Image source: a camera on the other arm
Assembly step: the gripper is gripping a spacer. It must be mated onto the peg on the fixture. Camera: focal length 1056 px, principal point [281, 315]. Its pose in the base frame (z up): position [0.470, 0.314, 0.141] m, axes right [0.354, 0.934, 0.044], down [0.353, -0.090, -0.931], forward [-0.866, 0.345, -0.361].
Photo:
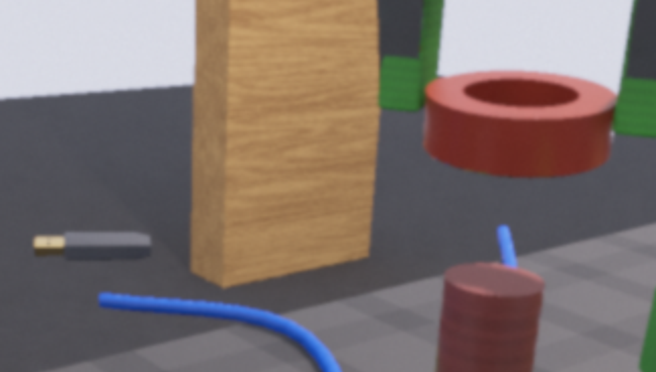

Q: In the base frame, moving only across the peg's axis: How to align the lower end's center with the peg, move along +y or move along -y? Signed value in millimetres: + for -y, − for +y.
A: 4.5
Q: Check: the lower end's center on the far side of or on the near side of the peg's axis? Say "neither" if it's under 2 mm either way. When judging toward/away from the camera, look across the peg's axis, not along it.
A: Far side
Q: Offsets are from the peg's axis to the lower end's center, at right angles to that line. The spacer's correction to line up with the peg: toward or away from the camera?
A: Toward
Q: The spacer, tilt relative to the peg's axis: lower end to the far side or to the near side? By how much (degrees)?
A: 6 deg to the far side
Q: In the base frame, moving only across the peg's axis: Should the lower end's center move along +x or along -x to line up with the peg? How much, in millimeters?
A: 5.5 mm +x
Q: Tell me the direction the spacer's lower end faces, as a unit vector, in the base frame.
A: [-0.07, 0.08, -0.99]
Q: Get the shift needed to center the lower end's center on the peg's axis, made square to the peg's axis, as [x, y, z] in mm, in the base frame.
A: [5.5, -4.5, 0.0]
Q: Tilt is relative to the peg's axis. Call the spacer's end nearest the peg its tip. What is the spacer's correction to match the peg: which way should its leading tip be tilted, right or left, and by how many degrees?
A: Left, 2 degrees
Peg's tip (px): [494, 279]
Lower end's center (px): [515, 148]
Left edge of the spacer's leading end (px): [423, 143]
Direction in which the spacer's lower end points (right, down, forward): [0.01, 0.89, 0.45]
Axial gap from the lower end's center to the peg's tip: 18.2 mm
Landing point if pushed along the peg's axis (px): [500, 265]
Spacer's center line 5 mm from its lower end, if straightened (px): [519, 114]
